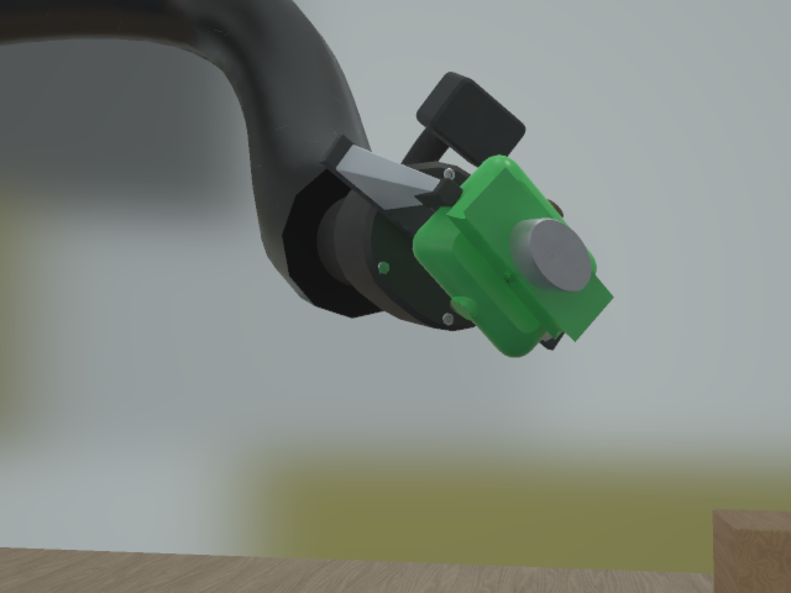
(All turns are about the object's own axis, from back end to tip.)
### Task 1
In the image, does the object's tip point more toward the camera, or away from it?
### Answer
toward
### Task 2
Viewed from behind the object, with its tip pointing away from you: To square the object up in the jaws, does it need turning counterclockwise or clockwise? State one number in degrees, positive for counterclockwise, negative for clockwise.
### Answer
-10
